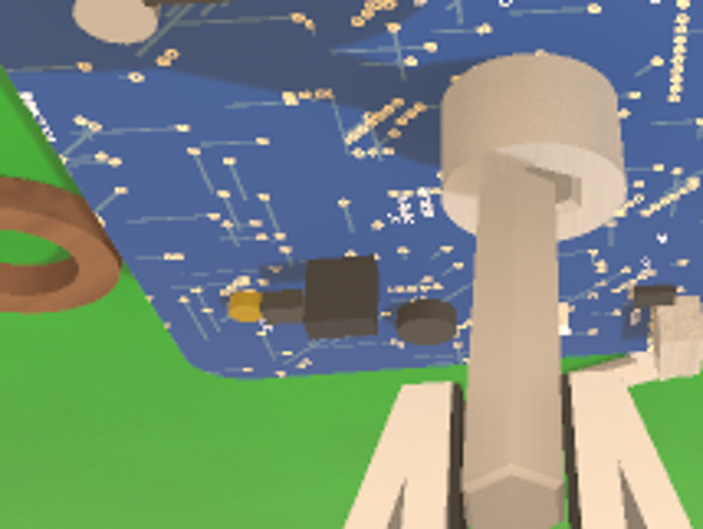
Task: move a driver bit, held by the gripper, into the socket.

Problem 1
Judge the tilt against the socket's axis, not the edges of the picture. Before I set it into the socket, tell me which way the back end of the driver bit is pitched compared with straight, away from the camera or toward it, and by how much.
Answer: Toward the camera by 22°
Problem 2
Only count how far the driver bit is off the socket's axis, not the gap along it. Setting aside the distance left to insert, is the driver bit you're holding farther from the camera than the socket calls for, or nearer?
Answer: Nearer
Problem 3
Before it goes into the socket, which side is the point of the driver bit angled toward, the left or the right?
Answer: It's angled toward the right.
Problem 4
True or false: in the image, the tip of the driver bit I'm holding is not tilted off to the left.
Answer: True
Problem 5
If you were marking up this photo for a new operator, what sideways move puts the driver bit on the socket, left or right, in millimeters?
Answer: Right, 1.6 mm
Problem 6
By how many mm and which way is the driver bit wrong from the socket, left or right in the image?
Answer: 1.6 mm left
